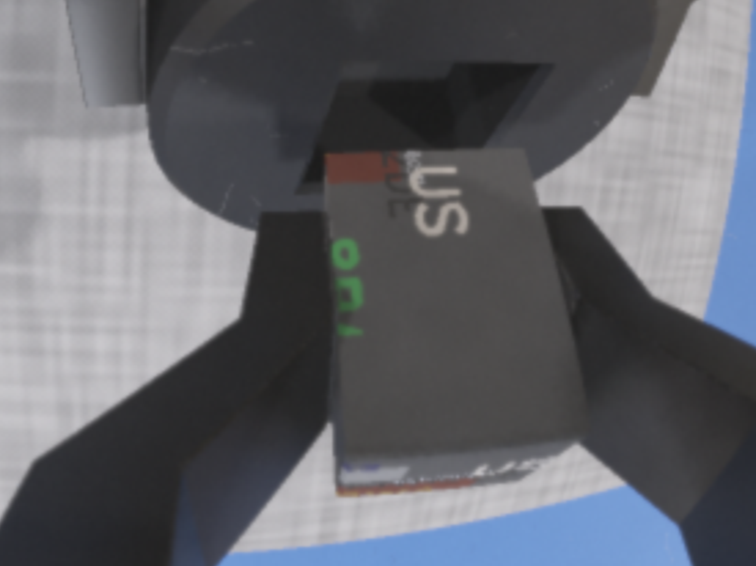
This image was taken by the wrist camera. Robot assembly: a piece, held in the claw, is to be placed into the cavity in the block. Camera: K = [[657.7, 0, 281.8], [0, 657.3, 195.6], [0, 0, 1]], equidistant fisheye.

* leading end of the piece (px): (414, 205)
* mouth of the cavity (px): (419, 133)
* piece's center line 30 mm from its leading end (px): (443, 418)
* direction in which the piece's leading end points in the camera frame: [-0.02, -0.82, 0.57]
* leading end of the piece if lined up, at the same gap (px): (441, 201)
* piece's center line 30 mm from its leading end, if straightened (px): (473, 418)
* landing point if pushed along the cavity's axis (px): (393, 135)
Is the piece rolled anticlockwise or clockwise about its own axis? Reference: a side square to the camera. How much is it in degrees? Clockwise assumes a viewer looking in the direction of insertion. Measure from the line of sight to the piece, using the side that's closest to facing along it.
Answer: clockwise, 13°
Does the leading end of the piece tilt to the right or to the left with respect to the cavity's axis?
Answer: right
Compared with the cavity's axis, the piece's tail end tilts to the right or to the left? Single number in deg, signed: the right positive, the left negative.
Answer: -6
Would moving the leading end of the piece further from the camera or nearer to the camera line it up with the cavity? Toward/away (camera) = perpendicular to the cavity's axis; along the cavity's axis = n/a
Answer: further
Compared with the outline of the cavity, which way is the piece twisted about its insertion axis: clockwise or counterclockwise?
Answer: It's twisted counterclockwise.
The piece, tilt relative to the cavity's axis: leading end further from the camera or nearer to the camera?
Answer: further
